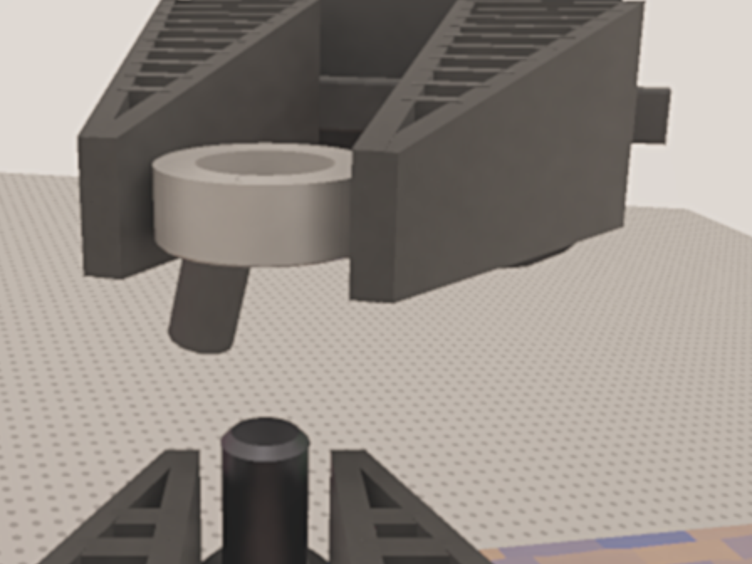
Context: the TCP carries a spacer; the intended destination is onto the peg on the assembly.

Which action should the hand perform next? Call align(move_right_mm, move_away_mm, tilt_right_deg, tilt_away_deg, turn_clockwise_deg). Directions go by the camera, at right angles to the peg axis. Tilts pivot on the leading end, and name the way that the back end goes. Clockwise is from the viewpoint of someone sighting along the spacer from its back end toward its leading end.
align(0.0, 0.0, 0, 0, 0)
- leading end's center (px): [265, 237]
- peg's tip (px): [265, 430]
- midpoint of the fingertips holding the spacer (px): [230, 218]
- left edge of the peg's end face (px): [230, 430]
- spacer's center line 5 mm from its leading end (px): [265, 190]
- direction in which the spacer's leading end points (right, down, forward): [0.00, 0.96, 0.27]
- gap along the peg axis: 21.8 mm
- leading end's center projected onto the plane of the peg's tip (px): [265, 430]
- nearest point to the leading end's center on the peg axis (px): [265, 237]
